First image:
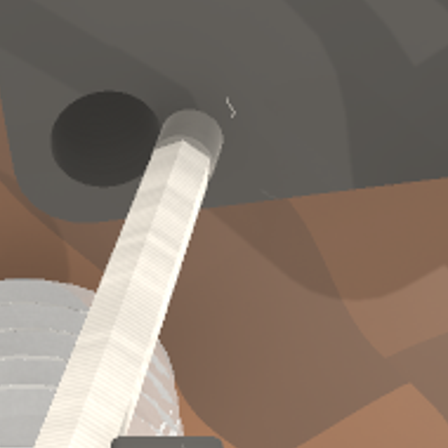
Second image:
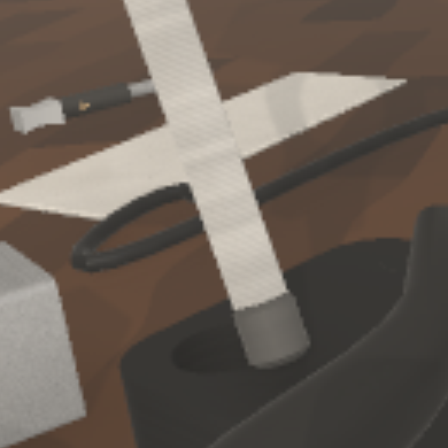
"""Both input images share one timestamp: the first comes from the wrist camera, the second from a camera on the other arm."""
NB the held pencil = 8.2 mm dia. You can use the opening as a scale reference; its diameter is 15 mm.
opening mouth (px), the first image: (106, 140)
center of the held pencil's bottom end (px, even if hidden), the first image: (193, 132)
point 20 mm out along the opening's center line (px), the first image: (118, 227)
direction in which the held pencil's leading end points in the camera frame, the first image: [0.28, -0.60, 0.75]
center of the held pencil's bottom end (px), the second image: (282, 360)
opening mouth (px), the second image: (226, 347)
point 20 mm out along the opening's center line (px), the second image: (202, 211)
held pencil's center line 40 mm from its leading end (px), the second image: (179, 67)
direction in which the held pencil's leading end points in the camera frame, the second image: [0.30, 0.94, 0.14]
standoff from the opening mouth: 1.1 mm
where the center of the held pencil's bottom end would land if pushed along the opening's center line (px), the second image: (283, 367)
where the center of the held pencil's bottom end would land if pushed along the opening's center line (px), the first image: (192, 128)

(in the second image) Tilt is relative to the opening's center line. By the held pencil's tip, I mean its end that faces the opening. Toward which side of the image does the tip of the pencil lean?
Right

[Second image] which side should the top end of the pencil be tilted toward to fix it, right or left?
right

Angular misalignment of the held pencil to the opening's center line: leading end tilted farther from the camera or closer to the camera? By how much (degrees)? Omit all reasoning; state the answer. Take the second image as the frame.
closer, 16°

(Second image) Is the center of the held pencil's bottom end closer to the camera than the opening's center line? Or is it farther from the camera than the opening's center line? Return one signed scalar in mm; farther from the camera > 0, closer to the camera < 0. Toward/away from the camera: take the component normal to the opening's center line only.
-9.2

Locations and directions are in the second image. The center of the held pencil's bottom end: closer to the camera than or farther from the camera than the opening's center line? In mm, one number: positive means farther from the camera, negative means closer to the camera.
-9.2

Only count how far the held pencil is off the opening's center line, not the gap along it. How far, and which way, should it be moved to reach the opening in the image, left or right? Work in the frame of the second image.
7.0 mm left

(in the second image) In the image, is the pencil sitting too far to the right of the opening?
Yes
